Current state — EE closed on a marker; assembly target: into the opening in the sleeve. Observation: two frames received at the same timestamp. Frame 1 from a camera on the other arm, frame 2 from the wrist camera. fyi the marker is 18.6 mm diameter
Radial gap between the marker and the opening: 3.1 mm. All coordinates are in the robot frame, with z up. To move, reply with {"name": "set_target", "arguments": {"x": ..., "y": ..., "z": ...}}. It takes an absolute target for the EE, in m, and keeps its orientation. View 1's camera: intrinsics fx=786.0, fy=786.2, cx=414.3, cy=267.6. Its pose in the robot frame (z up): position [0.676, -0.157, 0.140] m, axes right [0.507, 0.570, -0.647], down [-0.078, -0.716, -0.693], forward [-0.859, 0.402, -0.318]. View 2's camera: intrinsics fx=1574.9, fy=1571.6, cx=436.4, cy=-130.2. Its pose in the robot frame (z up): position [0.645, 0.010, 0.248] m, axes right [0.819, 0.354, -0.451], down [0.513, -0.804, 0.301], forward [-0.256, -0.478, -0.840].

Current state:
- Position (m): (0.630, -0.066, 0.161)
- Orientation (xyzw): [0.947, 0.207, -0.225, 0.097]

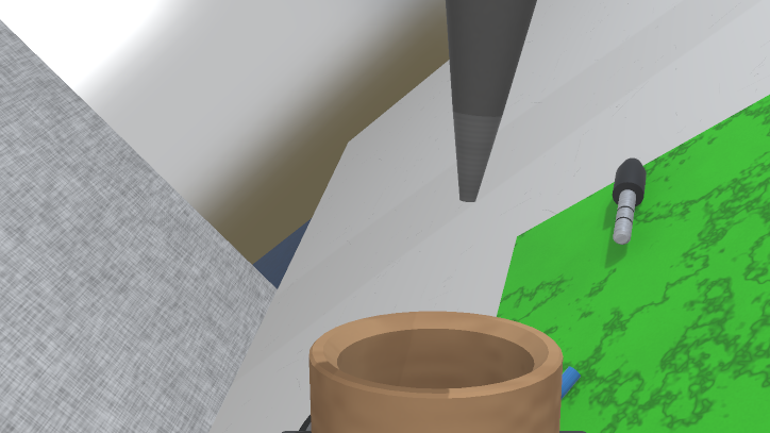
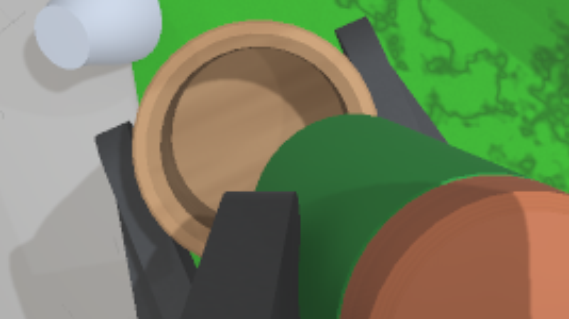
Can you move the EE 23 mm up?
{"name": "set_target", "arguments": {"x": 0.630, "y": -0.066, "z": 0.184}}
